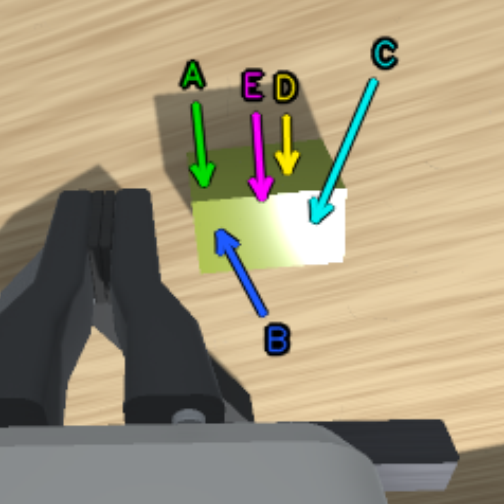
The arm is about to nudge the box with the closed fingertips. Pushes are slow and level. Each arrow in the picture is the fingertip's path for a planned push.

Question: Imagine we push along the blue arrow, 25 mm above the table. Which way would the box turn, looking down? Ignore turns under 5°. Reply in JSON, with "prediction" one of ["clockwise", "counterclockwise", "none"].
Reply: {"prediction": "clockwise"}

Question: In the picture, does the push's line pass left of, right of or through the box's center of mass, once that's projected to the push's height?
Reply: Left of it

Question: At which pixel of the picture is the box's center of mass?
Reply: [262, 205]

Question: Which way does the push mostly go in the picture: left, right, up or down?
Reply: up
